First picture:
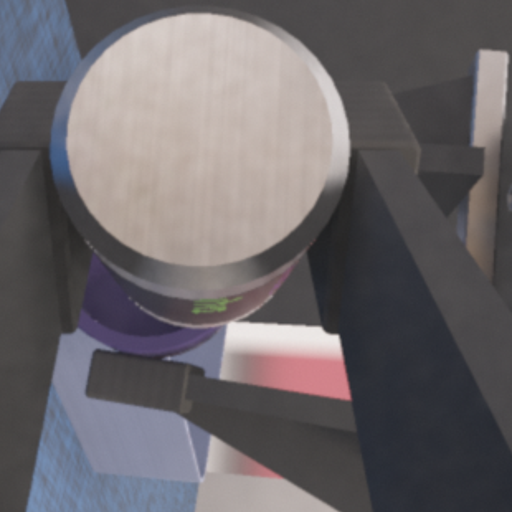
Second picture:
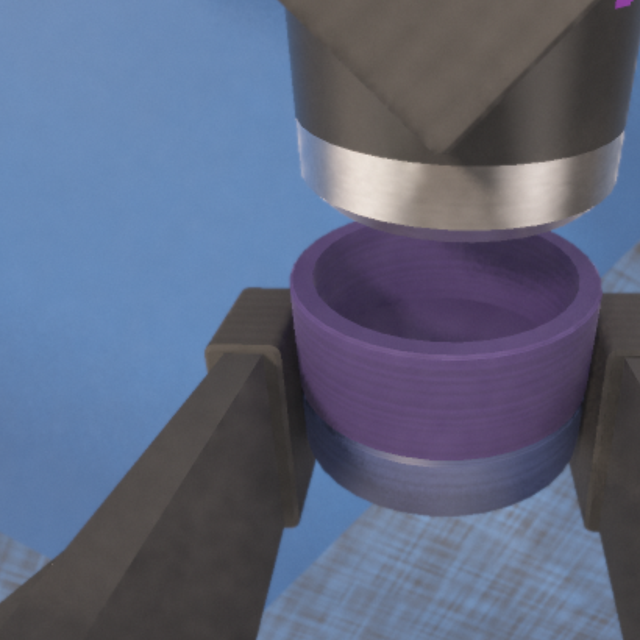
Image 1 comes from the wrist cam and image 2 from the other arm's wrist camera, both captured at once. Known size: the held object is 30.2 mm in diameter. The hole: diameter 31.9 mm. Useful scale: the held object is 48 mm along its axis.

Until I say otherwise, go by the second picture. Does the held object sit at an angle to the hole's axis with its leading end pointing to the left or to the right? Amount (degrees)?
0°
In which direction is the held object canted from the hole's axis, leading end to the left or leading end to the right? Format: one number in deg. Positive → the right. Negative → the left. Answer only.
0
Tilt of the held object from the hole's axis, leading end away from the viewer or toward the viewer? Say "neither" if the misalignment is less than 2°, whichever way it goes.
neither
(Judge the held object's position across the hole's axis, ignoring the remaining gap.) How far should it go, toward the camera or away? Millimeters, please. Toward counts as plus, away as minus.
-9 mm
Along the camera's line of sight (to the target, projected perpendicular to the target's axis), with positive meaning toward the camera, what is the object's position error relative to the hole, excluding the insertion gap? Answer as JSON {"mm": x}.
{"mm": 9}
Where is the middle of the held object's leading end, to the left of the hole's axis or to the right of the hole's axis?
right
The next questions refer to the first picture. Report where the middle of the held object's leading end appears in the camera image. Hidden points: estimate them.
(199, 232)
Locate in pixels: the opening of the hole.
(147, 245)
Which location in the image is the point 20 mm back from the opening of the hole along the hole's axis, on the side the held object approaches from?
(139, 220)
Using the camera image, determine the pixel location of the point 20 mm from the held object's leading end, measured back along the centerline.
(199, 202)
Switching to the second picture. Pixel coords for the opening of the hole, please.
(446, 269)
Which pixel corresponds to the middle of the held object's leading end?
(458, 184)
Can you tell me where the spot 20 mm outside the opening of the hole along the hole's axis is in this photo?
(451, 97)
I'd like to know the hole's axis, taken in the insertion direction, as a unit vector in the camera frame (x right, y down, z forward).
[-0.03, 0.80, 0.60]
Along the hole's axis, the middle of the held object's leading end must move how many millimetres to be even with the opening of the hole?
14 mm
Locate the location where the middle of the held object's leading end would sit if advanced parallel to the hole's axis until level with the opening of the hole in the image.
(453, 308)
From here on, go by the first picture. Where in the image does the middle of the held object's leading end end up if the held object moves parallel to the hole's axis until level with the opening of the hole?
(199, 248)
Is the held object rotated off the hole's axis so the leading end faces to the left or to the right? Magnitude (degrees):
0°
